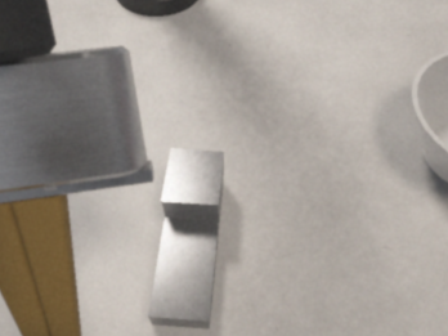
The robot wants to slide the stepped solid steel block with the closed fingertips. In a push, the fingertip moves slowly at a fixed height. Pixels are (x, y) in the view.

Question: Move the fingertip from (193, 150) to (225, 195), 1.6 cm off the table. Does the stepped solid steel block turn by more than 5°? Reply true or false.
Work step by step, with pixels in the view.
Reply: In the view, it goes mostly down.
The center of mass is at (191, 223).
The push's line passes right of the center of mass.
Pushing down, right of the center of mass, turns it clockwise.
Answer: true
